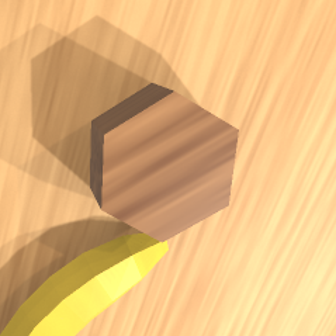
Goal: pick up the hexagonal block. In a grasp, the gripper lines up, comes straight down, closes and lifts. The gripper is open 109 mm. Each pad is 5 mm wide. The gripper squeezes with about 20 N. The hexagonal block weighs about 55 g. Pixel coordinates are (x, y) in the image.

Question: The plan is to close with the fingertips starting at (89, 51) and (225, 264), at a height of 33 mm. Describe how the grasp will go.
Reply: It's held firmly, and lifts cleanly.
